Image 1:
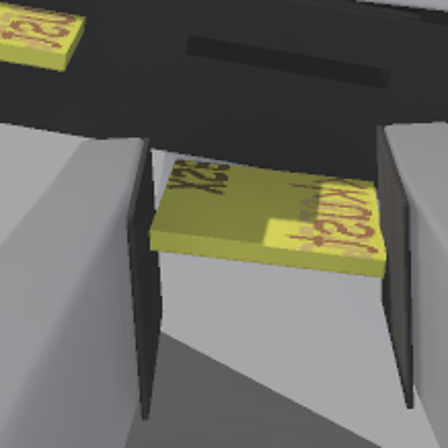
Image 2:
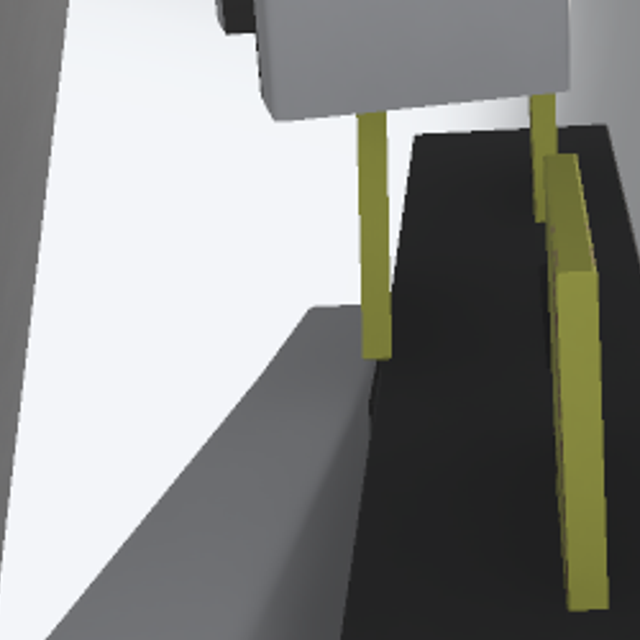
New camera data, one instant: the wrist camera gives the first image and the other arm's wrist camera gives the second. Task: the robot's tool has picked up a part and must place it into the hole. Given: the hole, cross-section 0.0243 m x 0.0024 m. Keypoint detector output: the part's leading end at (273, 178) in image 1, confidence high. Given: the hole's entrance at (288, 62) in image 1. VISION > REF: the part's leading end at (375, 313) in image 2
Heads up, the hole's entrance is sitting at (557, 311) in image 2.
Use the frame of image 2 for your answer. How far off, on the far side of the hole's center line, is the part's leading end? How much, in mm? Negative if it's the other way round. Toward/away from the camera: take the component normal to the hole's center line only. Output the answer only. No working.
-0.4
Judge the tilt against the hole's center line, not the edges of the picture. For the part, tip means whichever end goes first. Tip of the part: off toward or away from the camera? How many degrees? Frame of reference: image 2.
Toward, 3°
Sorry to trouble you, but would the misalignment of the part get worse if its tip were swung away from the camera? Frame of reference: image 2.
No
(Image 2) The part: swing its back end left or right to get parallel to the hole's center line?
Left
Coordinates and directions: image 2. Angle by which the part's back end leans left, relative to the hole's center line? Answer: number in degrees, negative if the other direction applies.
-3
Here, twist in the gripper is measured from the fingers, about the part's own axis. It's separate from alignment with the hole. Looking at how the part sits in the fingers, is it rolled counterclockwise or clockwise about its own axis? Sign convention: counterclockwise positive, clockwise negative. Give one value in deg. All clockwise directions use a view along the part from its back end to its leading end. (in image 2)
-9
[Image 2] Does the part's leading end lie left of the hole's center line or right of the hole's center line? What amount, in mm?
Left, 14.2 mm
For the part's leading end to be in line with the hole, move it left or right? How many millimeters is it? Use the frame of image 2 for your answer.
Right, 14.2 mm
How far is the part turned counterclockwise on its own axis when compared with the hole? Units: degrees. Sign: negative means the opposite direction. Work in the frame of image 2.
+4
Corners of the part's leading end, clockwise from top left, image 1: (175, 158), (373, 181), (371, 198), (173, 175)
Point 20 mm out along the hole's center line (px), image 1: (293, 103)
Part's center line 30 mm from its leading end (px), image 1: (267, 249)
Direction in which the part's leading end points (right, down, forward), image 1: [0.07, -0.23, 0.97]
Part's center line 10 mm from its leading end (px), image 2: (372, 188)
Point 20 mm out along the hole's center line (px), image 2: (547, 59)
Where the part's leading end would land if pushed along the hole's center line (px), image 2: (376, 323)
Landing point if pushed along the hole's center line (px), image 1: (273, 176)
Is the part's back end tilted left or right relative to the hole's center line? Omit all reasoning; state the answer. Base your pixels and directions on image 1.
Left
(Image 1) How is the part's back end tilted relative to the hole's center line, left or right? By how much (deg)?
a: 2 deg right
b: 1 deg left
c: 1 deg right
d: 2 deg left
d
